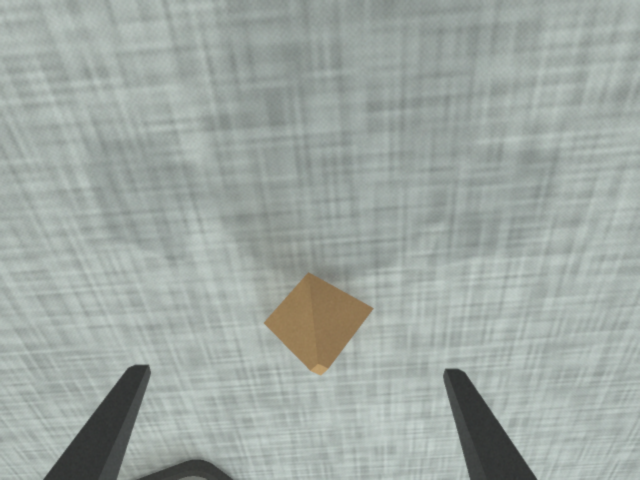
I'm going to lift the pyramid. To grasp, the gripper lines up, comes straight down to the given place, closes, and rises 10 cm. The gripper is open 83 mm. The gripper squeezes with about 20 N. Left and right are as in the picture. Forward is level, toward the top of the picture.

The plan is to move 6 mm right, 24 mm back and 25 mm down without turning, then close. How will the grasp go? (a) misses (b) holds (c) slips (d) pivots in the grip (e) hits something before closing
c

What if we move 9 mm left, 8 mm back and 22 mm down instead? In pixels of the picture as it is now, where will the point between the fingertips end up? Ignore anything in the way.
(274, 332)
